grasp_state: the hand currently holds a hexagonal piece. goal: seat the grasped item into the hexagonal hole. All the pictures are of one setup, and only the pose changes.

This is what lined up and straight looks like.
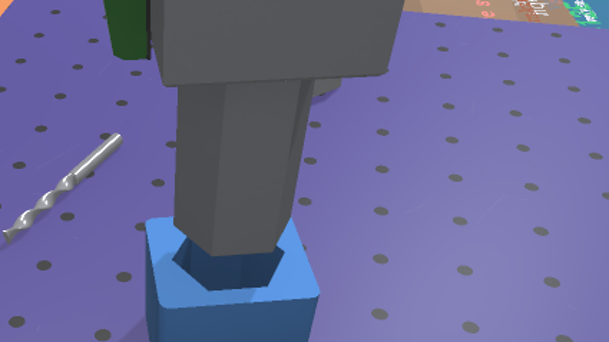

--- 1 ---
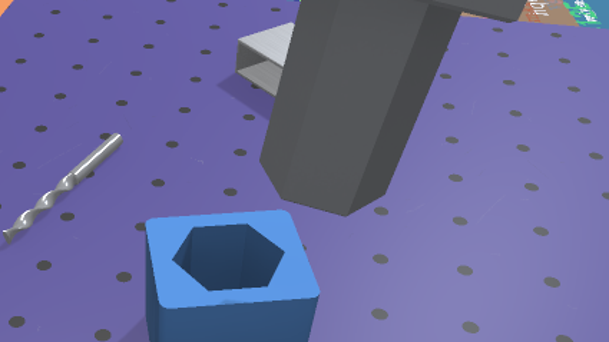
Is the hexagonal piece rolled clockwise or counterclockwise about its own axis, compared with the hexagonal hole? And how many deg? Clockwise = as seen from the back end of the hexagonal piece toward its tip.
clockwise, 23.3 degrees
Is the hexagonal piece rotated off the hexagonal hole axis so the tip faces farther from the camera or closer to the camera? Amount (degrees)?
closer, 2.5 degrees
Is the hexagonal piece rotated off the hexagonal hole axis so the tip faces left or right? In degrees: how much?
left, 6.5 degrees
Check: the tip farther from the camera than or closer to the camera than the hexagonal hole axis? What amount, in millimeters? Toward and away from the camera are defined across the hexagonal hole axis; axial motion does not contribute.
closer, 0.8 mm
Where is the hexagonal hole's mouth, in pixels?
(228, 255)
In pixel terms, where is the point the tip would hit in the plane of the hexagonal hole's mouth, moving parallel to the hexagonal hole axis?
(302, 267)

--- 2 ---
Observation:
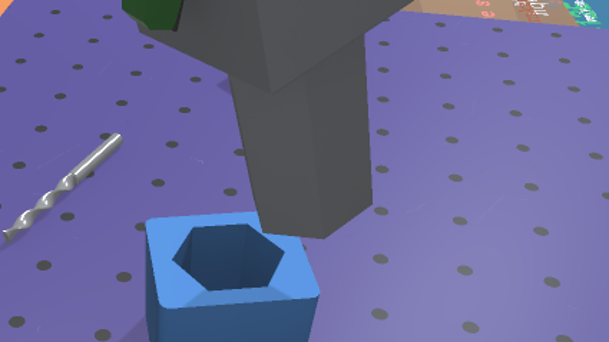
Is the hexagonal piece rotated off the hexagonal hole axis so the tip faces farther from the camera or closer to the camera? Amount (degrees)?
farther, 5.7 degrees
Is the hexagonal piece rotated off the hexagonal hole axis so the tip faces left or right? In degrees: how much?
right, 15.1 degrees
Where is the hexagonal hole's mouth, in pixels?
(228, 255)
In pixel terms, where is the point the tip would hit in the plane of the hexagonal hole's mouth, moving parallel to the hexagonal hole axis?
(298, 261)

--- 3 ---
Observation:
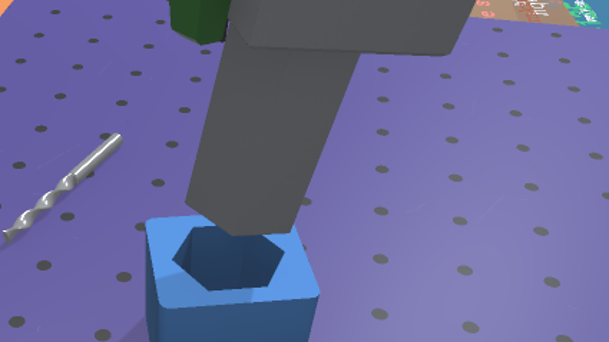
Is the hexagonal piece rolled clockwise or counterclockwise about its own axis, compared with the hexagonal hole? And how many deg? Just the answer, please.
counterclockwise, 10.5 degrees
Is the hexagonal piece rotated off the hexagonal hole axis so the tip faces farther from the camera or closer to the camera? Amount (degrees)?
closer, 1.8 degrees
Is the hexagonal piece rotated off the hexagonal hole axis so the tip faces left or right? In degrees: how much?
left, 9.7 degrees
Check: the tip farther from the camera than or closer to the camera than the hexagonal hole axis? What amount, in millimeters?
closer, 1.2 mm
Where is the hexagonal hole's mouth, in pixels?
(228, 255)
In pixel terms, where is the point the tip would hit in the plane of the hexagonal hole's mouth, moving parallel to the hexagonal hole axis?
(234, 259)

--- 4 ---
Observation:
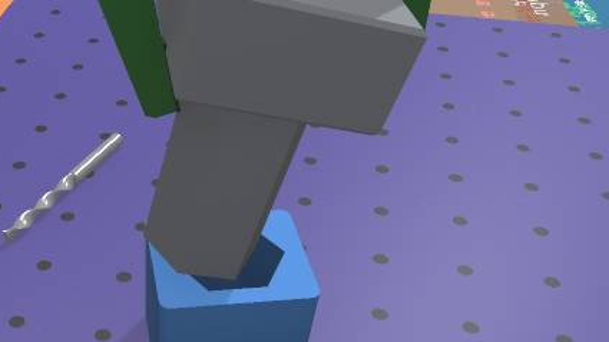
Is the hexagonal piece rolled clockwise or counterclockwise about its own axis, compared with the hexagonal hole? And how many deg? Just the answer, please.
clockwise, 1.6 degrees
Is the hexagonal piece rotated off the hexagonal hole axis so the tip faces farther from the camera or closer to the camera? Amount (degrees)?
closer, 2.5 degrees
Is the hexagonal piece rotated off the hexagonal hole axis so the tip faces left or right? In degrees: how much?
left, 12.5 degrees
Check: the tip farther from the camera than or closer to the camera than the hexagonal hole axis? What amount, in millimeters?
closer, 1.8 mm
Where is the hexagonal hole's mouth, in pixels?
(228, 255)
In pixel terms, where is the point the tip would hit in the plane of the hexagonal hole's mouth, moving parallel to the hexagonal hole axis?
(198, 257)

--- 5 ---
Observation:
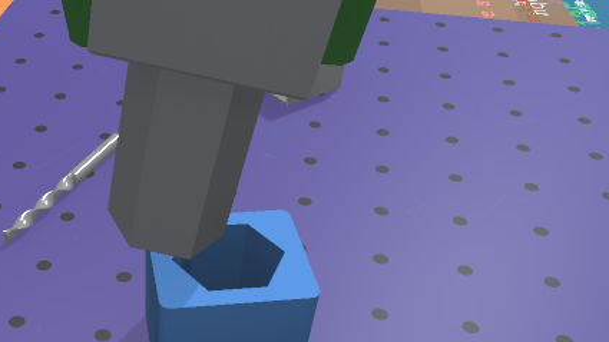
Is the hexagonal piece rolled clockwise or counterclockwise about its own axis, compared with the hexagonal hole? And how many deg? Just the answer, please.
clockwise, 13.8 degrees
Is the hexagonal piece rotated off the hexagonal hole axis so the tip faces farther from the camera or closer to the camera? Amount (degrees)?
closer, 2.3 degrees
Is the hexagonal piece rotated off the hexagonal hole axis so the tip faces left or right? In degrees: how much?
left, 9.0 degrees
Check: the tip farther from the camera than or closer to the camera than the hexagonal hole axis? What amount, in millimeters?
closer, 1.8 mm
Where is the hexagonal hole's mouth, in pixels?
(228, 255)
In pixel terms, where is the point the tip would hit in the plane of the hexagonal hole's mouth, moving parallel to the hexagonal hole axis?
(164, 256)

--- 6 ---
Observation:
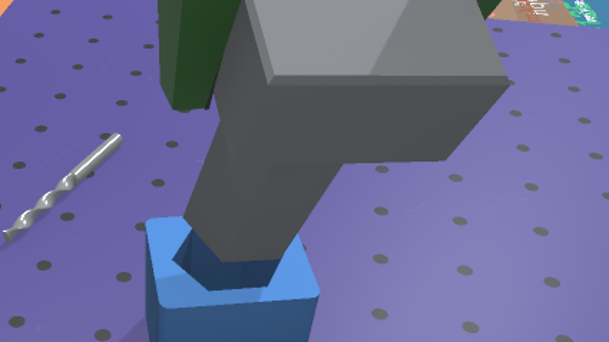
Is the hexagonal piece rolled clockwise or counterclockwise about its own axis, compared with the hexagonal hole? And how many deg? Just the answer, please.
counterclockwise, 5.1 degrees
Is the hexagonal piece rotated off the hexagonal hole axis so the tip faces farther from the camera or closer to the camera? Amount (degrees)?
farther, 17.8 degrees
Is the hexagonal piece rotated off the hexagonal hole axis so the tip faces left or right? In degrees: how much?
left, 12.8 degrees
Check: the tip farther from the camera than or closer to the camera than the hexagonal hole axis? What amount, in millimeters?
closer, 0.9 mm
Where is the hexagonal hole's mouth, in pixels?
(228, 255)
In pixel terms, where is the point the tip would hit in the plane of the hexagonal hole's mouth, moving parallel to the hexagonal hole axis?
(234, 258)

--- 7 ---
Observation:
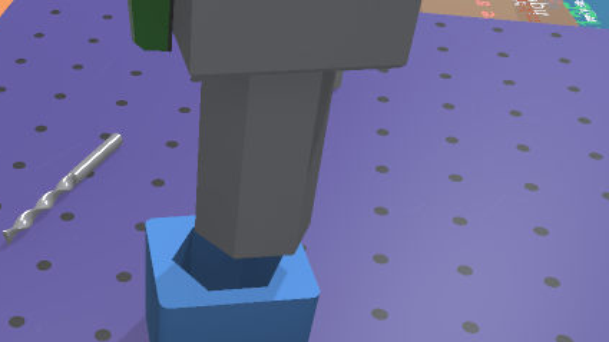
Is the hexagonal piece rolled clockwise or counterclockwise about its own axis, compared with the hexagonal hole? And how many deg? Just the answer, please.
0.0 degrees
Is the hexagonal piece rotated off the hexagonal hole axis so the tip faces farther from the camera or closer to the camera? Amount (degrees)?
closer, 5.0 degrees
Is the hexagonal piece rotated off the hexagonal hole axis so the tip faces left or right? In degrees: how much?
right, 1.2 degrees
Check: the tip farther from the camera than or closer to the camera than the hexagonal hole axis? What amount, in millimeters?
farther, 1.3 mm
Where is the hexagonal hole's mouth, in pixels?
(228, 255)
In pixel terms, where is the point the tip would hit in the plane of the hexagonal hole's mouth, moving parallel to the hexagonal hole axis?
(249, 254)
